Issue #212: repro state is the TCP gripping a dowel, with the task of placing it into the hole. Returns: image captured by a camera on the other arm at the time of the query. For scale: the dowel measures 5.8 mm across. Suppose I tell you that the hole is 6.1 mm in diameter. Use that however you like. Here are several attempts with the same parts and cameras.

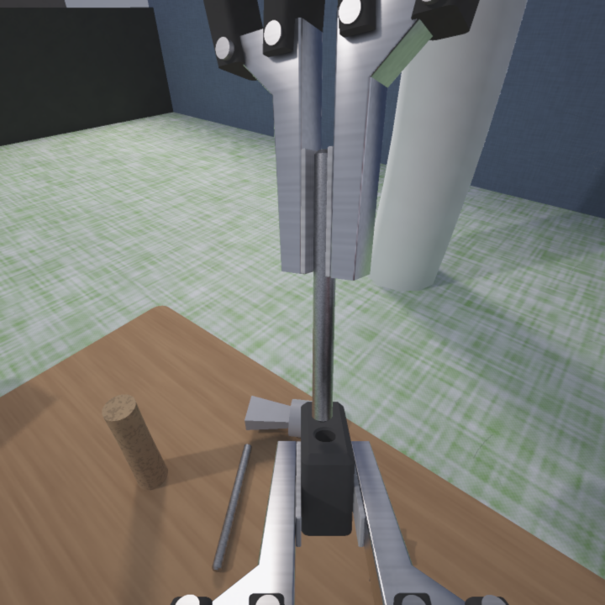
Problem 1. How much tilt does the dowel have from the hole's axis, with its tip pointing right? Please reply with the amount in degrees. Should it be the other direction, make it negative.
0
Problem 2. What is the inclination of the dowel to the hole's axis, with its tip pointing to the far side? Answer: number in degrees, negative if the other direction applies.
0
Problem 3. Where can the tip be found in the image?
(322, 418)
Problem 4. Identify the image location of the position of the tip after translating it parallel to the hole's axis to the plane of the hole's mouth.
(321, 436)
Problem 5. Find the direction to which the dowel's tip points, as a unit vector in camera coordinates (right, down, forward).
[0.00, 0.97, 0.26]

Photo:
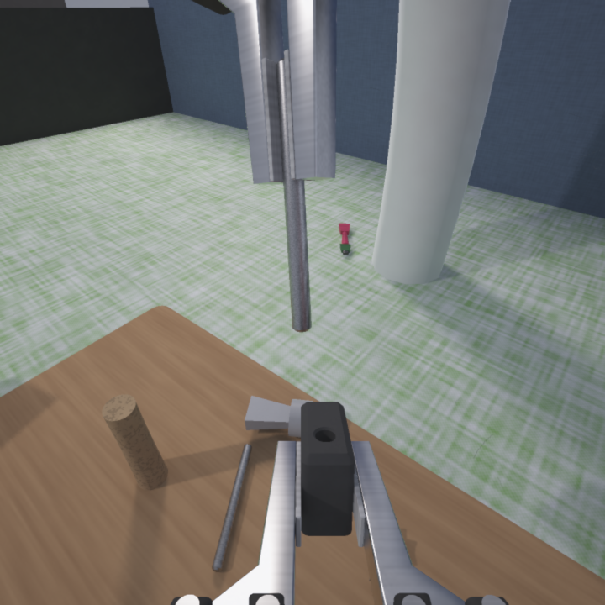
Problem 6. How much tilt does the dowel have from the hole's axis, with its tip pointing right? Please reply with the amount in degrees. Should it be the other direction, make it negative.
3
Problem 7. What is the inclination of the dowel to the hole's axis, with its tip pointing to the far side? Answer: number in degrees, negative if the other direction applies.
-2
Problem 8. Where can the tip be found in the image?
(302, 330)
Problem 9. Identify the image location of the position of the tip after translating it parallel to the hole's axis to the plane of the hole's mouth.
(302, 417)
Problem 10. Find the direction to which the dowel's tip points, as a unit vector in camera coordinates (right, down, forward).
[0.06, 0.98, 0.21]

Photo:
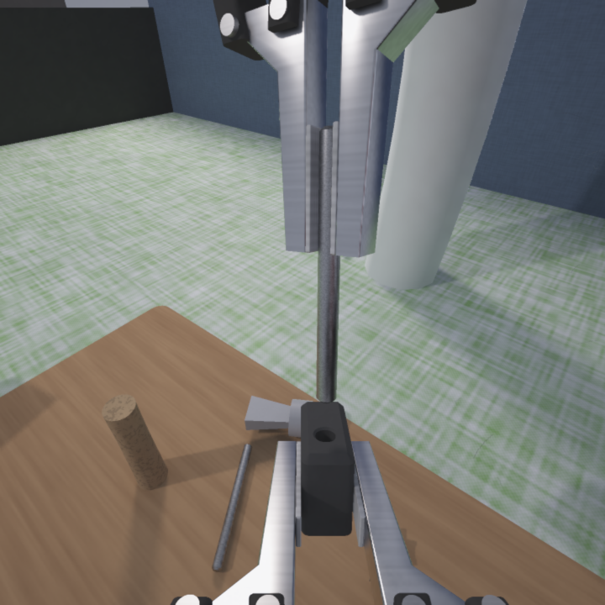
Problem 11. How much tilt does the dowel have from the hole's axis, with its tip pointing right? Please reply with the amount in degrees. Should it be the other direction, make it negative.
0
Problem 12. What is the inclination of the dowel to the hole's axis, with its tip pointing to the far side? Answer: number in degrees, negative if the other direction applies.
0
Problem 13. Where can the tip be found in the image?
(326, 399)
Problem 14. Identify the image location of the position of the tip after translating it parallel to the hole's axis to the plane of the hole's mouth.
(325, 434)
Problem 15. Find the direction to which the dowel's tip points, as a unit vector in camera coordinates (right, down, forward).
[0.00, 0.97, 0.26]

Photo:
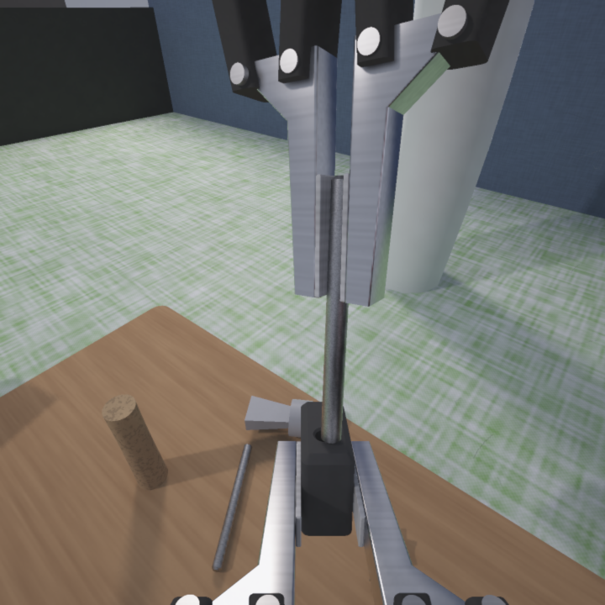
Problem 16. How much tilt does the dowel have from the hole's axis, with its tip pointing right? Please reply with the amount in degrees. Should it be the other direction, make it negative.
-1
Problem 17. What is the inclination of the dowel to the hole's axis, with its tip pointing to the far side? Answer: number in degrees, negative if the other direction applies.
-1
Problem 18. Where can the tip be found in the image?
(330, 440)
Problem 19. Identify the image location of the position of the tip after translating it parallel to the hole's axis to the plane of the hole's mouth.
(330, 440)
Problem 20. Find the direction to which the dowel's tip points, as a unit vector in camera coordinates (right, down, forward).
[-0.02, 0.97, 0.25]
